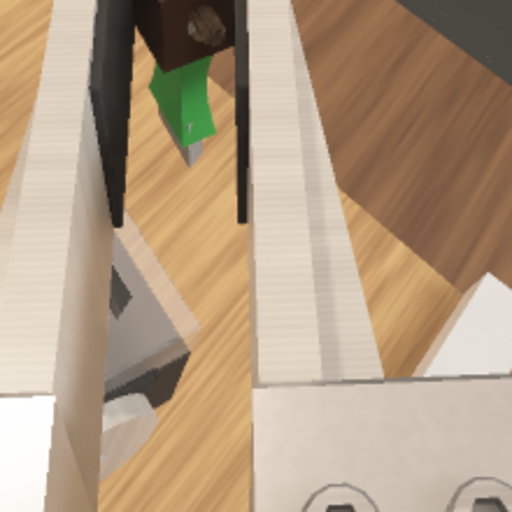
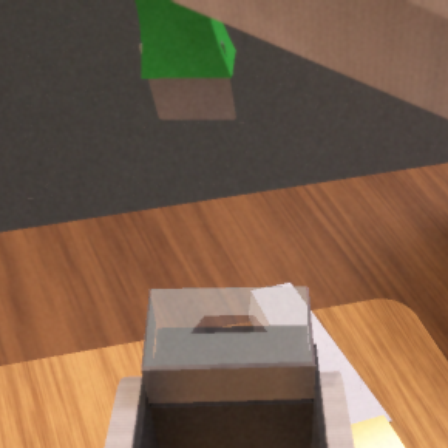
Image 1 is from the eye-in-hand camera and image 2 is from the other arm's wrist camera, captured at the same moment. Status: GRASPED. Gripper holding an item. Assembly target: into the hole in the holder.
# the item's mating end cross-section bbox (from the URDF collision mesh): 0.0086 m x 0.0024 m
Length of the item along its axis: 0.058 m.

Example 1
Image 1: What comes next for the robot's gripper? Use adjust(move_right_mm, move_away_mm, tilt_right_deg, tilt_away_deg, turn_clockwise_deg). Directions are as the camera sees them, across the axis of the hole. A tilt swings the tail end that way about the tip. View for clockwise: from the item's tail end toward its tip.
adjust(-3.7, -6.2, 11, 4, -6)
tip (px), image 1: (182, 139)
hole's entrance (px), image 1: (108, 281)
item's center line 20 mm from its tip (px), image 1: (179, 31)
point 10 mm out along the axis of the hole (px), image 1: (119, 242)
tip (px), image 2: (199, 112)
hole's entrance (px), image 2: (229, 324)
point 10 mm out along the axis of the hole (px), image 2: (224, 264)
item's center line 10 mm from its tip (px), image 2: (180, 26)
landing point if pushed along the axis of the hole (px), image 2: (216, 289)
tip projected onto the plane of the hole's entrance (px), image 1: (147, 248)
